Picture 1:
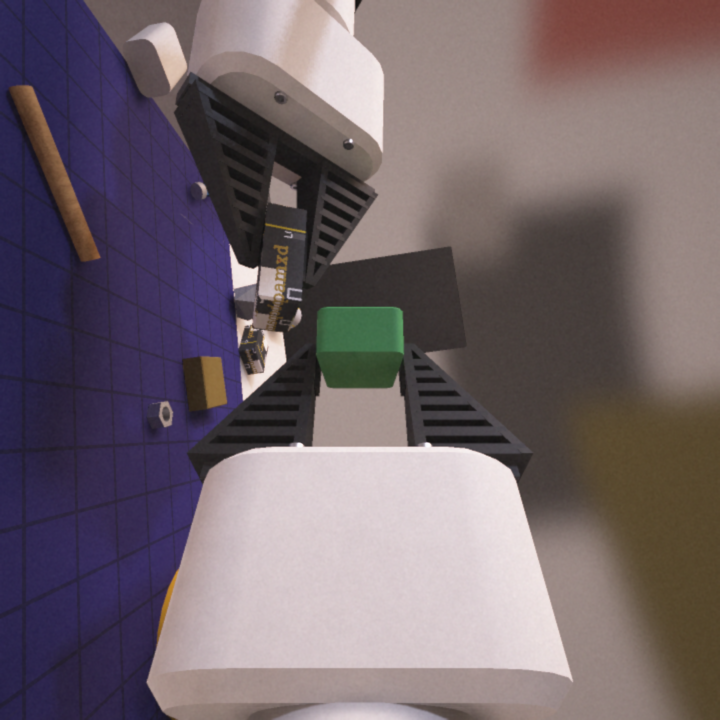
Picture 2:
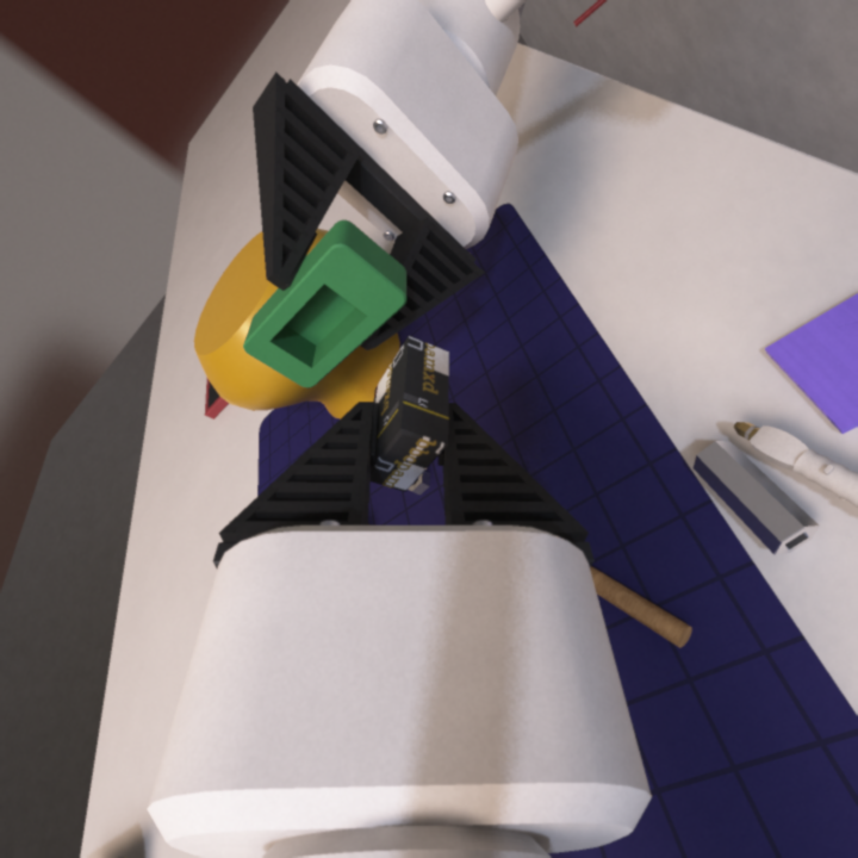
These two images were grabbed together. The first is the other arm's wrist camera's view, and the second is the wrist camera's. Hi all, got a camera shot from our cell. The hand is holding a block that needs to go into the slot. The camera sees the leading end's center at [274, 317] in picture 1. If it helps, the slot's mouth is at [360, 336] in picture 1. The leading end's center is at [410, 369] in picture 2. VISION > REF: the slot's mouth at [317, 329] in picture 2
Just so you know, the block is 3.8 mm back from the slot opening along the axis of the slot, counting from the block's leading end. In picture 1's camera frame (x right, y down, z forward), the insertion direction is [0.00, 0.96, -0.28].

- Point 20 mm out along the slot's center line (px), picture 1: [360, 291]
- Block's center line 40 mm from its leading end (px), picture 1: [282, 230]
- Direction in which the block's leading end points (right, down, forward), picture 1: [-0.01, 0.94, -0.35]
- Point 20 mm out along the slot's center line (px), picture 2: [310, 367]
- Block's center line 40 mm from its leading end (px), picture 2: [403, 460]
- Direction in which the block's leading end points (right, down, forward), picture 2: [0.03, -0.77, 0.64]
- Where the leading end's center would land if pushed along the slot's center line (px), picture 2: [410, 362]
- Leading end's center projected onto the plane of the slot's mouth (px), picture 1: [274, 326]

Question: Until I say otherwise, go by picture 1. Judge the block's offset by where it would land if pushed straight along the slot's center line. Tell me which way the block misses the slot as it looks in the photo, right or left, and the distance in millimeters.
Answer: Left, 33.9 millimeters

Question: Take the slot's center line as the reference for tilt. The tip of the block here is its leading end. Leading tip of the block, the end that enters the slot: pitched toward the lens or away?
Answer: Toward the lens

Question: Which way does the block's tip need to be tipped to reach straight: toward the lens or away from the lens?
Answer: Away from the lens, by 4°.

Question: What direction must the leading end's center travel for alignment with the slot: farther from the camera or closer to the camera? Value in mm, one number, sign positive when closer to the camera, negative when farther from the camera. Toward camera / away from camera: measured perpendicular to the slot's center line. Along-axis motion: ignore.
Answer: -7.6

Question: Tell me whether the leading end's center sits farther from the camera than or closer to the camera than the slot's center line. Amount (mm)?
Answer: Closer, 7.6 mm

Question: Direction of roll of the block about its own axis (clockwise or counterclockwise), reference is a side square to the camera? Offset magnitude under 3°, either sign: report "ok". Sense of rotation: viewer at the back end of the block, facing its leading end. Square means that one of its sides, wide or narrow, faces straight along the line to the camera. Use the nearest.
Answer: Counterclockwise

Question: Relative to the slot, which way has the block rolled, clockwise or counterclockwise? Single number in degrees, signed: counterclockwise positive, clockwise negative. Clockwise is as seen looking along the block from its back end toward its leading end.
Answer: 18

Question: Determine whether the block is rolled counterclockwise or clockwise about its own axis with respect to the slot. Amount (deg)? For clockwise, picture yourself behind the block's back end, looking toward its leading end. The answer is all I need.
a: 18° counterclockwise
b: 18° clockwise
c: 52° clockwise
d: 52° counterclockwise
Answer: a

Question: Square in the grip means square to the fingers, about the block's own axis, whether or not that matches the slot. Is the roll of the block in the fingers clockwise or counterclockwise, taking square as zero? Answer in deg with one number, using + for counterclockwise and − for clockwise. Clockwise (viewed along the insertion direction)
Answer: -25

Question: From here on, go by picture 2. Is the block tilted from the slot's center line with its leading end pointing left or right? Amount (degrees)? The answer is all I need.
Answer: Right, 3°
